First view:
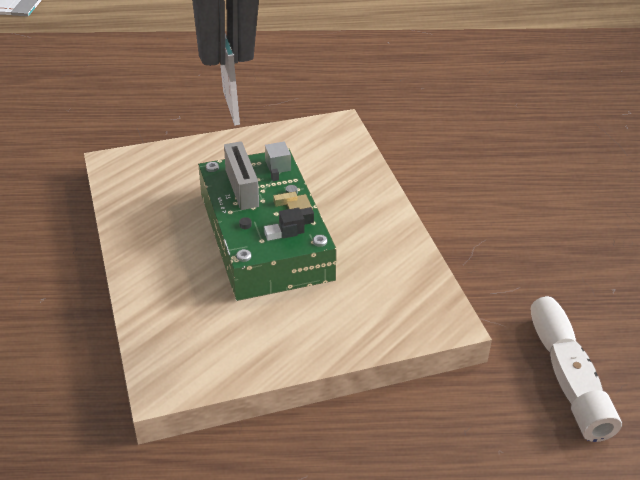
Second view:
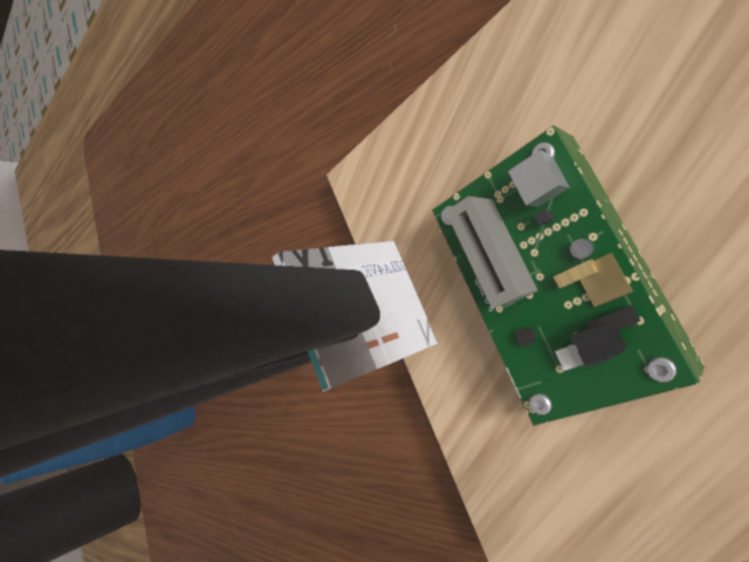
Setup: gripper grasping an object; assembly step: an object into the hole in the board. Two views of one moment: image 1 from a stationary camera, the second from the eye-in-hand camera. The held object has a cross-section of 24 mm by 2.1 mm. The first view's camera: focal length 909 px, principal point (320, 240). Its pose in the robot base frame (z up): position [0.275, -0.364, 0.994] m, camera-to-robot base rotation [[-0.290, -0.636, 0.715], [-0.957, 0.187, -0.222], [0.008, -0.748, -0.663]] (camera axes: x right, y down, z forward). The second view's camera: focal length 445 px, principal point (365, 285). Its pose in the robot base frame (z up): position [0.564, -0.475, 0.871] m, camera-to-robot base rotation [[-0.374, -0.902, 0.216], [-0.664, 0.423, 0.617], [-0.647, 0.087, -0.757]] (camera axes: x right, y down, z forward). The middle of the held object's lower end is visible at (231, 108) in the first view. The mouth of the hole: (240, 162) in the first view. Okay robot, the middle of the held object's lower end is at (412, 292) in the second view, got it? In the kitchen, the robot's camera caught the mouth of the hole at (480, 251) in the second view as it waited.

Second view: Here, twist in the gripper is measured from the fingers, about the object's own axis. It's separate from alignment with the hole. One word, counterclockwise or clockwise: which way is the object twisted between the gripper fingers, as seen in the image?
clockwise
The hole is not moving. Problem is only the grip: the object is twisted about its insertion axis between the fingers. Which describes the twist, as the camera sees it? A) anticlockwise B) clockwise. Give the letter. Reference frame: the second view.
B
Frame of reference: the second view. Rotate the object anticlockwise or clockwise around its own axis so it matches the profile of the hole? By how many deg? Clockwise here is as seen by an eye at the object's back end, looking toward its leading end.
2° anticlockwise
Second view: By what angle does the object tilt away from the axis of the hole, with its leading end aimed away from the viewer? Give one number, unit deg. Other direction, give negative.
-1
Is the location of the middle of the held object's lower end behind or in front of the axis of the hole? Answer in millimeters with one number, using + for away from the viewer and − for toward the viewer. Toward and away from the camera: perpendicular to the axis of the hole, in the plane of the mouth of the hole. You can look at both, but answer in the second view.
1.0
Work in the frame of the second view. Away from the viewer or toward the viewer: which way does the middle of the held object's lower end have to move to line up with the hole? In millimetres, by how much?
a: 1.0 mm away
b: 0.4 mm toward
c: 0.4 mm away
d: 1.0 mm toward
d
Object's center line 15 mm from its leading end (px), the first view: (228, 76)
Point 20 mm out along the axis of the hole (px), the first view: (238, 123)
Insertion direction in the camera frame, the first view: [-0.01, 0.75, 0.66]
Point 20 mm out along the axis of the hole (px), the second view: (442, 254)
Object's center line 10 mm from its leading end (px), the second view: (383, 299)
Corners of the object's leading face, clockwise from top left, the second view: (387, 245), (394, 241), (438, 342), (430, 345)
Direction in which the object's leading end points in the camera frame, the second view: [0.65, -0.13, 0.74]
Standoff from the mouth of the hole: 32.9 mm
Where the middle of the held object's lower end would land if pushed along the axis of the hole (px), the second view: (480, 280)
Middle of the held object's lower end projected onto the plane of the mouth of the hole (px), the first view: (235, 173)
